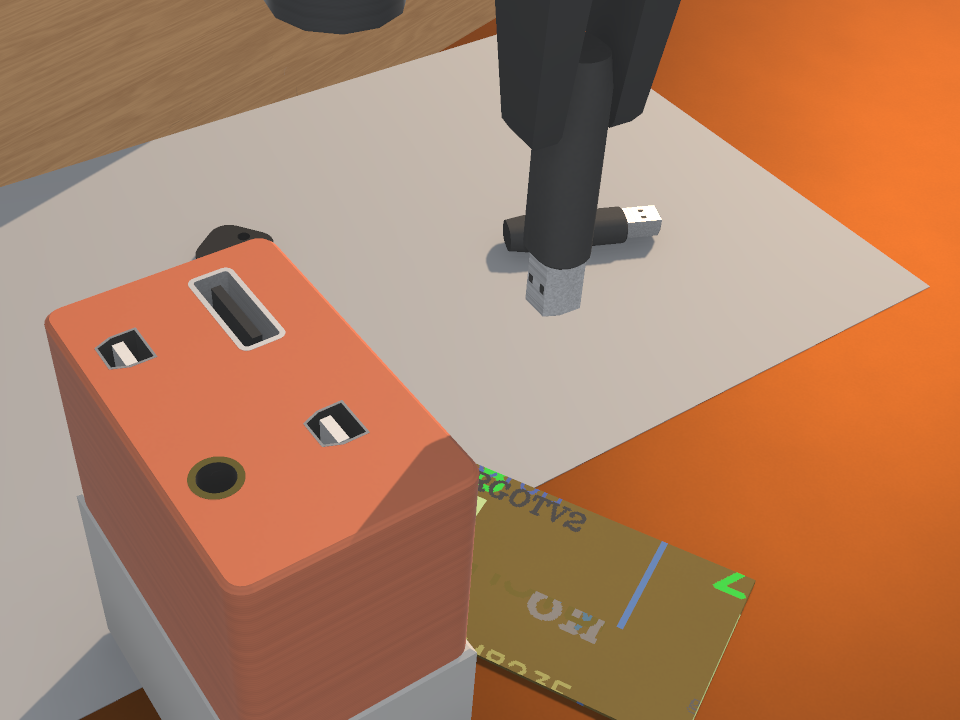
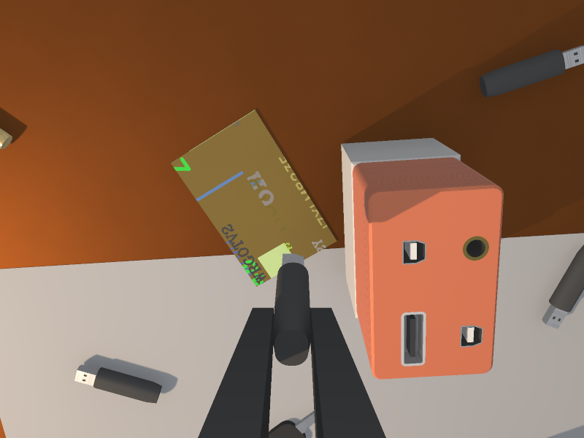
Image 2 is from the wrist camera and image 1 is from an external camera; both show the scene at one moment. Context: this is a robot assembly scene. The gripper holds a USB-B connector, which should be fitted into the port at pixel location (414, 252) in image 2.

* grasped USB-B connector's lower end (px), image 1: (550, 302)
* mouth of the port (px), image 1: (334, 425)
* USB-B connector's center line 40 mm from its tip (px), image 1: (572, 108)
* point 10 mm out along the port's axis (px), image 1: (333, 383)
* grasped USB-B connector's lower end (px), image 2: (293, 264)
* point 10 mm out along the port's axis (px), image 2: (420, 262)
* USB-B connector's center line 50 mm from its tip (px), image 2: (291, 345)
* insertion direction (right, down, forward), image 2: [0.00, -0.31, 0.95]
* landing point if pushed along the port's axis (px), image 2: (293, 253)
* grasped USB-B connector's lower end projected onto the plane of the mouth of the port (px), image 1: (545, 342)
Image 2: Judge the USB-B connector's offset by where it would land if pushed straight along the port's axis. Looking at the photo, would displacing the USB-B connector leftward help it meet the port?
No
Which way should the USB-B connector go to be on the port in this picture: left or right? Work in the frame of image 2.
right
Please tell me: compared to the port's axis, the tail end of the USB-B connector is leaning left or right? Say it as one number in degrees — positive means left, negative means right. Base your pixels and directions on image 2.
1.1
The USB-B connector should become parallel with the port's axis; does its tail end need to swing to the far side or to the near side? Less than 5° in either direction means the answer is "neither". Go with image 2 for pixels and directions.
neither
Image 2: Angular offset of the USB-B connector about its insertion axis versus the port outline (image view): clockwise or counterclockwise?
clockwise
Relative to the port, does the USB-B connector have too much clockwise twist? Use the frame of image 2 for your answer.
Yes.
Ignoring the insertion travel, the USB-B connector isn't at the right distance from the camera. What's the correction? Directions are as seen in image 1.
Bring it closer to the camera.
